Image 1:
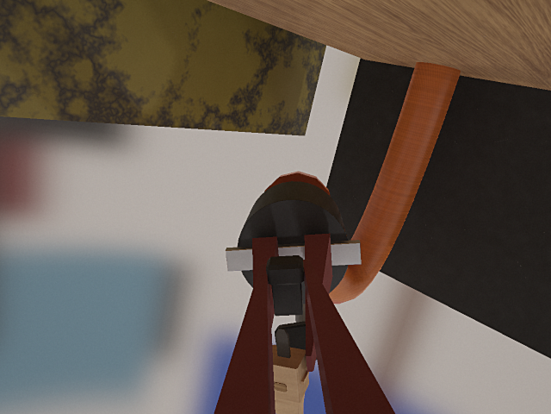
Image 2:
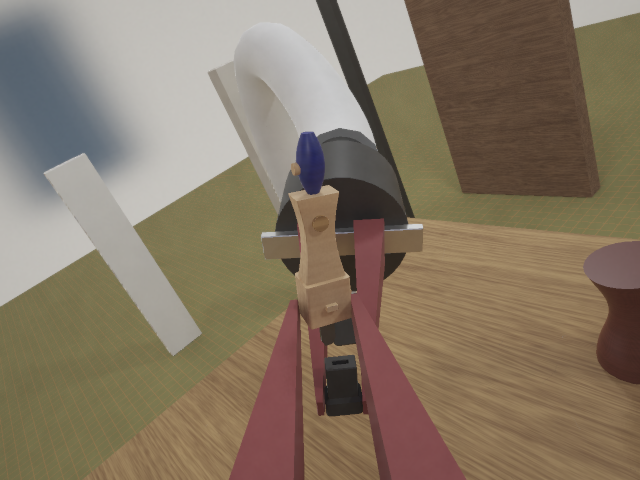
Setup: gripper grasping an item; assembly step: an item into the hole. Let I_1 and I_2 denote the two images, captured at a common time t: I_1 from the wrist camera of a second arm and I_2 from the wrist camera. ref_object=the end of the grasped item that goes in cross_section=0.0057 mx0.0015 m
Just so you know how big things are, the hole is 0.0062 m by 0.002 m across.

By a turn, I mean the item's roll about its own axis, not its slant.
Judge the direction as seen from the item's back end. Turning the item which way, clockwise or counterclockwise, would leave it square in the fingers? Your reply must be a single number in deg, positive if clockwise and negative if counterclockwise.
19
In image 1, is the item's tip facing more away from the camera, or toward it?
toward
